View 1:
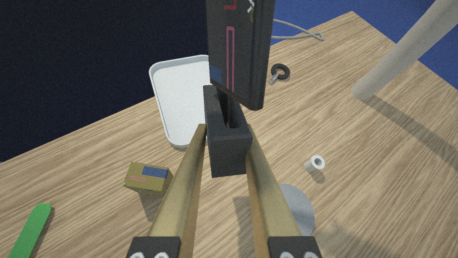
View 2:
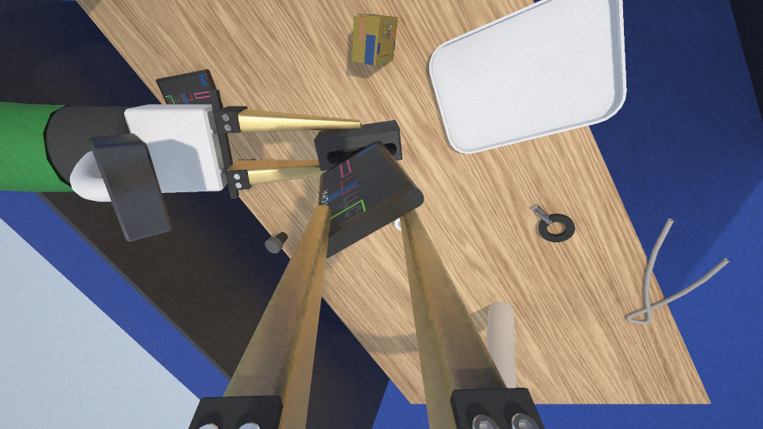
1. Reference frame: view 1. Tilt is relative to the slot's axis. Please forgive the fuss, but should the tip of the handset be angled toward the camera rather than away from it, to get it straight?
No
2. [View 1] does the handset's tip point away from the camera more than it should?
no
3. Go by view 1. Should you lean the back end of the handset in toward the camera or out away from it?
toward
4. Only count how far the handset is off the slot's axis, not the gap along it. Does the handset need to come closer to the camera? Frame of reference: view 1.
No.
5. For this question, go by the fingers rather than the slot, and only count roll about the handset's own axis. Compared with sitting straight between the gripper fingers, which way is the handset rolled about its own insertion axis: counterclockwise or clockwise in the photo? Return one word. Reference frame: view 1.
counterclockwise
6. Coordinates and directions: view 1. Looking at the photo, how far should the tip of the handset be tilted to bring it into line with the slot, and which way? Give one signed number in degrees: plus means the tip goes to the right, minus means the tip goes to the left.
-2°
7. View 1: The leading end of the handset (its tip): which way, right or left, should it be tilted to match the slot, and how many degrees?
Left, 2°
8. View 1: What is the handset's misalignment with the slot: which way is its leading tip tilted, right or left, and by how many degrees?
Right, 2 degrees
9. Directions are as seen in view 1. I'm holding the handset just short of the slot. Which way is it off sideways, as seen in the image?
Right.
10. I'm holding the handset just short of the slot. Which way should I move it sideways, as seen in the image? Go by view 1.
Left.
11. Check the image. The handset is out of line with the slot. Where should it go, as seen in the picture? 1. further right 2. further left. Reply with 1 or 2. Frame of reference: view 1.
2
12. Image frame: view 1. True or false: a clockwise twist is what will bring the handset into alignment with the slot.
True
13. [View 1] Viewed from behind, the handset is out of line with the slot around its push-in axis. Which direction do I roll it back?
Clockwise
